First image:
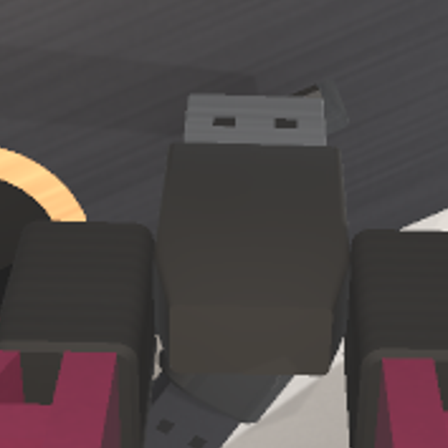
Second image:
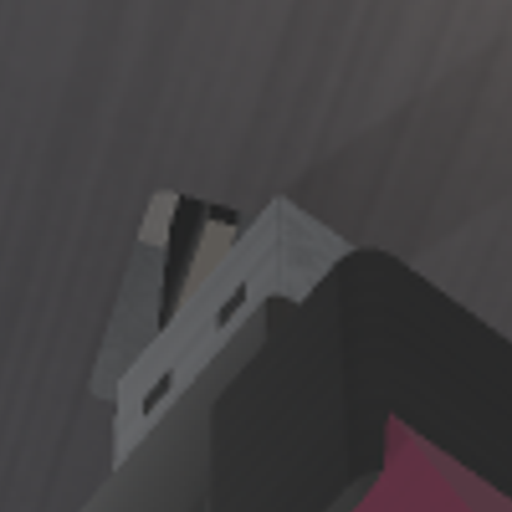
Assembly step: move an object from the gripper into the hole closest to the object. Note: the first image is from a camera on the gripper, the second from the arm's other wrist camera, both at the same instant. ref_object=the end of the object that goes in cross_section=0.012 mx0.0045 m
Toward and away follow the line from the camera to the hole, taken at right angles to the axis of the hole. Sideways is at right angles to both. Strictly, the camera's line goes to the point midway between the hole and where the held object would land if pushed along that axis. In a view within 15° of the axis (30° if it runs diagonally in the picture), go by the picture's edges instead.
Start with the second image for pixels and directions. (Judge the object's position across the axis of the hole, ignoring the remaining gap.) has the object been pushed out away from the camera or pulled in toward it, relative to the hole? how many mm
pulled in toward the camera, 1 mm
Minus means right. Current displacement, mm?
-3 mm
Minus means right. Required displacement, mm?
3 mm
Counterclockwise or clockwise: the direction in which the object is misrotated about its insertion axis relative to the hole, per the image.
clockwise
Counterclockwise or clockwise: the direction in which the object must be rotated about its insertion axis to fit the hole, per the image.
counterclockwise
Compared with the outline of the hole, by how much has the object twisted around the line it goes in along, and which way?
Clockwise, 21°.
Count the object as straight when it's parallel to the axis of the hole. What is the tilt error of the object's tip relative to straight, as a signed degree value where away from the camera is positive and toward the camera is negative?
+13°
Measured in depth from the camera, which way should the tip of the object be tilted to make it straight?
Toward the camera
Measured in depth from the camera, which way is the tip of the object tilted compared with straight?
Away from the camera
